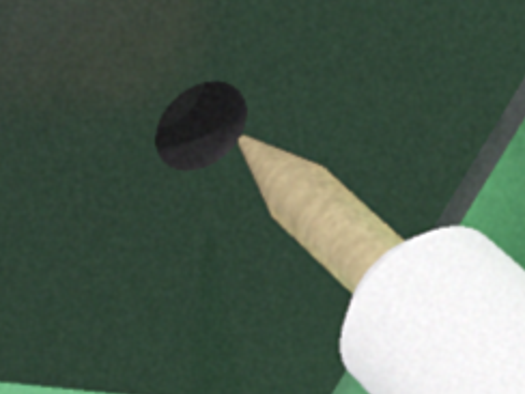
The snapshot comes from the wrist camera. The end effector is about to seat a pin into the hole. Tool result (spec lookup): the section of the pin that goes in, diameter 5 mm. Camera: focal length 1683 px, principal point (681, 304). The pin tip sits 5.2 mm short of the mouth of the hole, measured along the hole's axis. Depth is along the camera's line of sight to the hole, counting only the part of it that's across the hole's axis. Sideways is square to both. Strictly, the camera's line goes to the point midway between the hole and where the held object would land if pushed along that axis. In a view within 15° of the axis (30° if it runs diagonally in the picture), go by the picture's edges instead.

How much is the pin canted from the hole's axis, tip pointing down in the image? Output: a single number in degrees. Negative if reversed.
0

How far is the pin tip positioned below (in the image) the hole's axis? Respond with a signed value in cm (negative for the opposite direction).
-0.1

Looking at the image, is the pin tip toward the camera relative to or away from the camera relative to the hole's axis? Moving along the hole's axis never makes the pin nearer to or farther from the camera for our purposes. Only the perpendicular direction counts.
Toward

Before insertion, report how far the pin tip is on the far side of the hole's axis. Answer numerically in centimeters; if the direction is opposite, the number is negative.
-0.1

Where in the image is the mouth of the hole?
(201, 126)

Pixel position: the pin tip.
(242, 140)

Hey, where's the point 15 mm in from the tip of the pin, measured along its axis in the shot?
(361, 251)

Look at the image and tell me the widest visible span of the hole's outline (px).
104

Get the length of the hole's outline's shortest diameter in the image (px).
75

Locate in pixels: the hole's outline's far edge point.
(228, 151)

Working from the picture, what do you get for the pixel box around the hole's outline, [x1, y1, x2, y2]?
[155, 81, 247, 170]

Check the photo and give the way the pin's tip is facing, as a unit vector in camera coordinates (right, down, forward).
[-0.67, -0.56, 0.49]

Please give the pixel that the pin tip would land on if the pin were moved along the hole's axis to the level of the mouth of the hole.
(205, 105)

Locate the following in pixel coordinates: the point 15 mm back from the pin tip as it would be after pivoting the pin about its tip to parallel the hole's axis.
(361, 251)

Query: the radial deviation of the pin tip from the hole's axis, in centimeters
0.2
